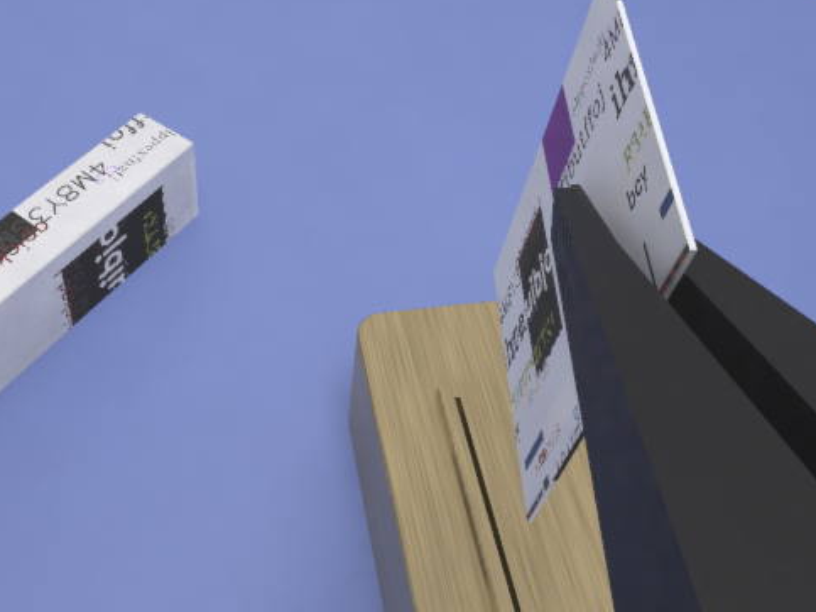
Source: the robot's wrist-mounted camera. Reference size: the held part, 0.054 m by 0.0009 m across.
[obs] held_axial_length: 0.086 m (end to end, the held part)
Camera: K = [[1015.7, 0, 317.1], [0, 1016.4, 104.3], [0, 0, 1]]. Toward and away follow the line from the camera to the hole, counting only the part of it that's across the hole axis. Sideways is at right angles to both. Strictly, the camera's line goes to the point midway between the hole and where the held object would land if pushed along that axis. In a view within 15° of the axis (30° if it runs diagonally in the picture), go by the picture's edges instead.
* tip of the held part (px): (510, 386)
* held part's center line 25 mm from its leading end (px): (540, 320)
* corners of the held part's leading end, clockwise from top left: (494, 277), (498, 277), (530, 515), (525, 514)
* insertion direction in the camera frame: [-0.03, 0.74, 0.67]
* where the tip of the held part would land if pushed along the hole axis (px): (481, 488)
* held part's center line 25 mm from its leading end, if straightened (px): (532, 310)
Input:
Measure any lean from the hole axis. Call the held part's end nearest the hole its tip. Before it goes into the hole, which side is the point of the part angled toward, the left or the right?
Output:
It's angled toward the left.
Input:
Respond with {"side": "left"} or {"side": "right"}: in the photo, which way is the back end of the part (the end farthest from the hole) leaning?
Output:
{"side": "right"}
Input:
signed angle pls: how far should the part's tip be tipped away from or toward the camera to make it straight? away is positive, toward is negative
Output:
-4°
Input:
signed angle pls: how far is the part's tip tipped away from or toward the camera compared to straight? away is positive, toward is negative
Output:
+4°
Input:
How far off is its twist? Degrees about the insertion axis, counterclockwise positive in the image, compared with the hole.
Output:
-9
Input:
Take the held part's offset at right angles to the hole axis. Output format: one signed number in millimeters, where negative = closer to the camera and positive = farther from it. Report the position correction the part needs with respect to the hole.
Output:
-2.9
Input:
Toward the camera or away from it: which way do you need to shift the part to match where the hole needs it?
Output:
Toward
